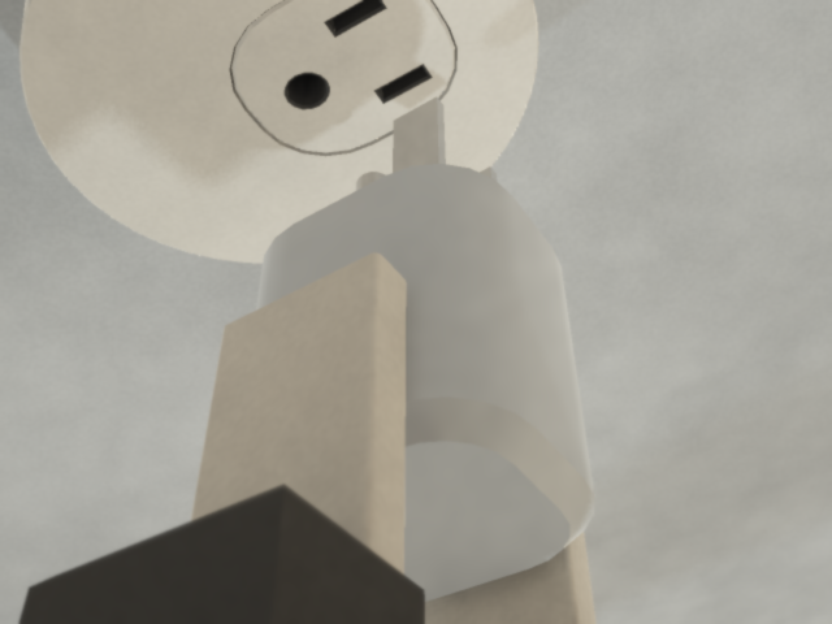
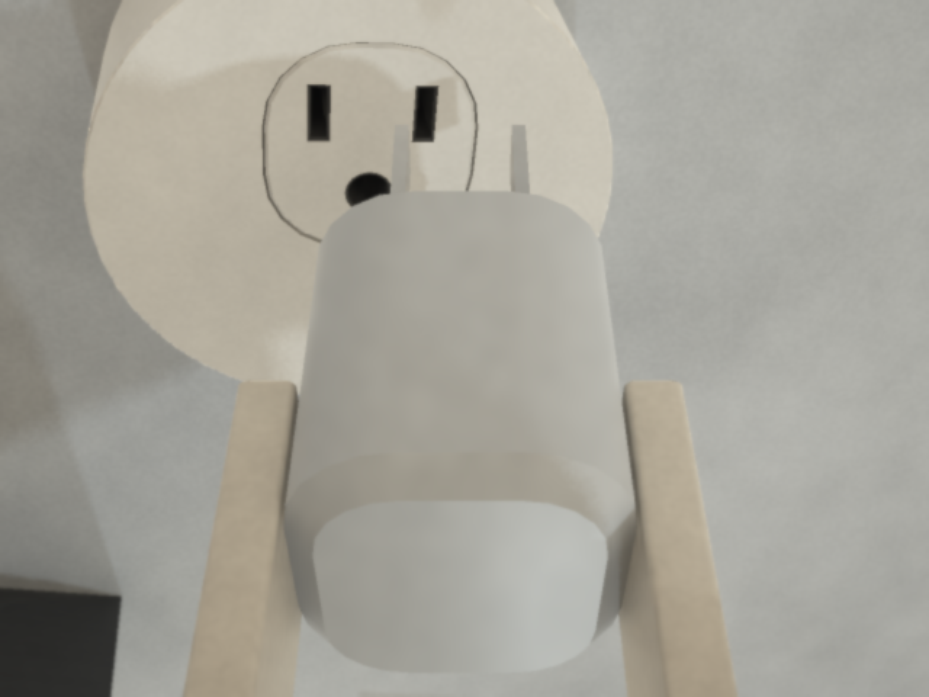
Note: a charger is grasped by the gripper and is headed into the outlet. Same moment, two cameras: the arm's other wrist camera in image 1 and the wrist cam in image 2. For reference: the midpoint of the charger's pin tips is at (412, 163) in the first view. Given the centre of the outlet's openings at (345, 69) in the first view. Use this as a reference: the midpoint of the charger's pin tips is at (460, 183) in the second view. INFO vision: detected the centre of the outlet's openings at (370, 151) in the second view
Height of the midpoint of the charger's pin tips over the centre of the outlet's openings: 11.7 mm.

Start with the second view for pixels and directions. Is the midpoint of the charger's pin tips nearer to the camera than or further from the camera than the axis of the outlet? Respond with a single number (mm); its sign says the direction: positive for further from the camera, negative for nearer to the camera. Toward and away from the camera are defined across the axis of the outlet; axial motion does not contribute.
-0.4
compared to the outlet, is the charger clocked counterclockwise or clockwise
counterclockwise
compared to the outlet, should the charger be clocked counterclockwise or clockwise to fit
clockwise
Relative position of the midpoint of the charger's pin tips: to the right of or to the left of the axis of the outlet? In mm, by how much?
Right, 9.5 mm
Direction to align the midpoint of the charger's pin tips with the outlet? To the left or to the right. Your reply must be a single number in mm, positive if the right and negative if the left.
-9.5
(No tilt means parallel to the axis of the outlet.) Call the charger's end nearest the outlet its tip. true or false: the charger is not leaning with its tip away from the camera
true
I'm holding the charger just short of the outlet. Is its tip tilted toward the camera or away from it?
Toward the camera.
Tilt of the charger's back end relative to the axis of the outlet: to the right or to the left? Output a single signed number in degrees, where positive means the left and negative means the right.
9.3
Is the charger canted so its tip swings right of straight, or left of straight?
Right
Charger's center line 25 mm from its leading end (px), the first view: (412, 304)
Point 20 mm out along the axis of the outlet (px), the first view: (368, 173)
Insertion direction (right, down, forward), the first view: [-0.17, -0.75, 0.64]
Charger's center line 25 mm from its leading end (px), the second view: (460, 340)
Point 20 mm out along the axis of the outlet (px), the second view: (386, 244)
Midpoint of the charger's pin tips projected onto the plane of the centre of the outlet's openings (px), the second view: (446, 132)
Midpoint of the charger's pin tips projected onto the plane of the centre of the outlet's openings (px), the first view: (397, 106)
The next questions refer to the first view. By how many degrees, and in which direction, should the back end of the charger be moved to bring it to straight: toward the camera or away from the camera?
5.2°, away from the camera
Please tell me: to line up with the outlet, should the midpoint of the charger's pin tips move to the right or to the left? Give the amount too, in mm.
Left, 5.5 mm
